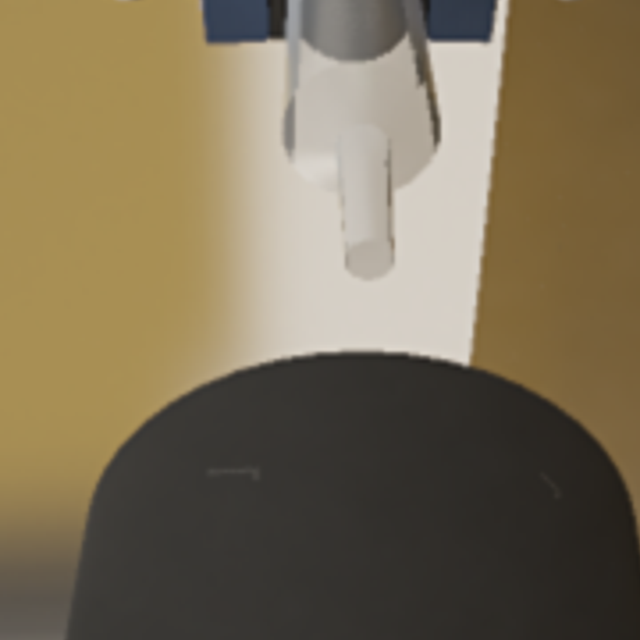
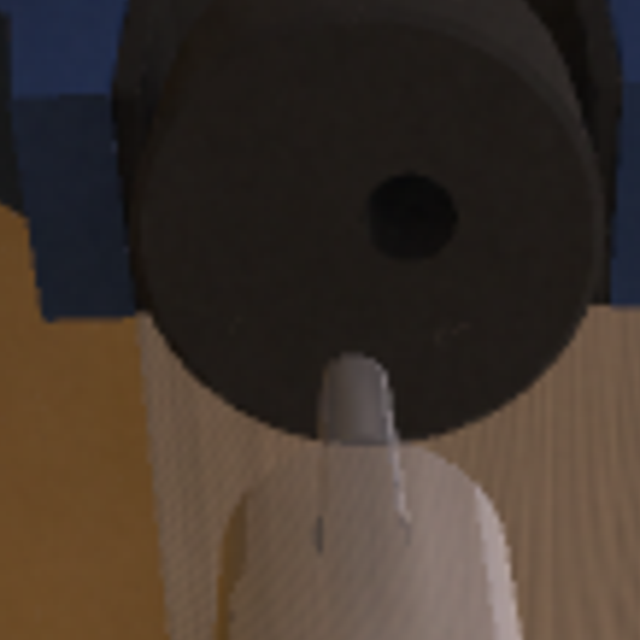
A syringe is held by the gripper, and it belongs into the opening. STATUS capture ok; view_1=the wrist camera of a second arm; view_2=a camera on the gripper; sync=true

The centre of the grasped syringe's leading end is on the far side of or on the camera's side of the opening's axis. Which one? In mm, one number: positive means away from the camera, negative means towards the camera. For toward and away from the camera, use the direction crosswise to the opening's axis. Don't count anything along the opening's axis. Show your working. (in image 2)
Image 2: tip at [354, 384], opening at [409, 218]
Image 1: tip at [369, 260], opening at [312, 537]
Let g be the gap along the axis, d the offset away from image 2's camera, and s the offset to the right in image 2
s ≈ -3.5 mm
In image 2 it looks 9.3 mm out along the axis: 0.33 g + 0.94 d + 0.03 s = 9.3
In image 1 it looks 20.7 mm out along the axis: 0.74 g - 0.67 d - 0.04 s = 20.7
Solving: g = 28.0 mm, d = 0.2 mm
Answer: 0.2
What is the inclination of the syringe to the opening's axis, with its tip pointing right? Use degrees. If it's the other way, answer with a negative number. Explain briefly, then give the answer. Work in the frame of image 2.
Tip at [354, 384]
20 mm back along its center line: [363, 561]
If it were straight, that would be at [351, 551]
The difference has a component of 11.7 px right
At about 20.83 px/mm, that's 11.7 / 20.83 = 0.6 mm
Its rear end leans asin(0.6 / 20) = 2° that way, so its tip points left
Answer: -2
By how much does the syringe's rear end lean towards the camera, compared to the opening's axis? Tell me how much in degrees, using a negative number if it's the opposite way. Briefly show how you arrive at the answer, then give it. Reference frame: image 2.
If it were straight, the syringe would be seen about 24° from end-on
It's seen about 25° from end-on
Its rear end leans 25 - 24 = 1° away from the camera, so its tip points towards the camera
Answer: -1
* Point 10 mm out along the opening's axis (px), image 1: [316, 421]
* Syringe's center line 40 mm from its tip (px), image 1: [356, 40]
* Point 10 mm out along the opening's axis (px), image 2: [411, 269]
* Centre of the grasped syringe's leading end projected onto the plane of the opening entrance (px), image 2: [358, 220]
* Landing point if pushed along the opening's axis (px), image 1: [371, 538]
